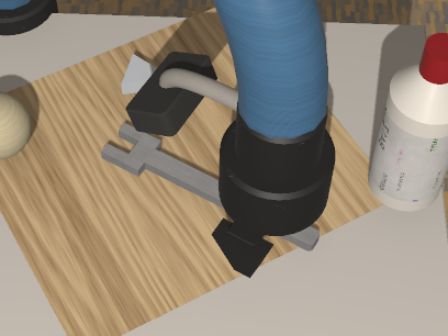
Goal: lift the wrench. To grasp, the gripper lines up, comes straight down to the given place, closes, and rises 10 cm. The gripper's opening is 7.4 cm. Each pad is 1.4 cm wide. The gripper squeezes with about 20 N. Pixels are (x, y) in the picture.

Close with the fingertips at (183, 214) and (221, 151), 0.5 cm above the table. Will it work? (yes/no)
yes
